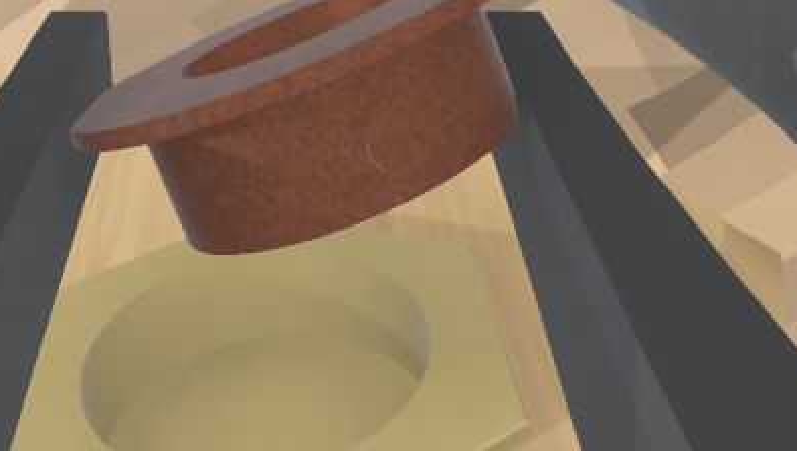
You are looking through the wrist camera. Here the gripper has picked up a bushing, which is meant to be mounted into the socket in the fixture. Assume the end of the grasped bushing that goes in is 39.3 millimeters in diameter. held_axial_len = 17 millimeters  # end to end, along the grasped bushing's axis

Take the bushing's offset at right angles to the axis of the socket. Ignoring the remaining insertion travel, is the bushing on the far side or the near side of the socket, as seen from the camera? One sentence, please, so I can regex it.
It is on the far side.
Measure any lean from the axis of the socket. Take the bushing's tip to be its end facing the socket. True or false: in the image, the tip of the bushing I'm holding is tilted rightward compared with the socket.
True
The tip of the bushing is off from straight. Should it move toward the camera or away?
away
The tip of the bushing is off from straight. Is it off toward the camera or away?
toward
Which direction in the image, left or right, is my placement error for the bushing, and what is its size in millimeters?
Right, 13 mm
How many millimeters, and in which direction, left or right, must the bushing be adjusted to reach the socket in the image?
13 mm, left
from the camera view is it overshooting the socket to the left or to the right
to the right
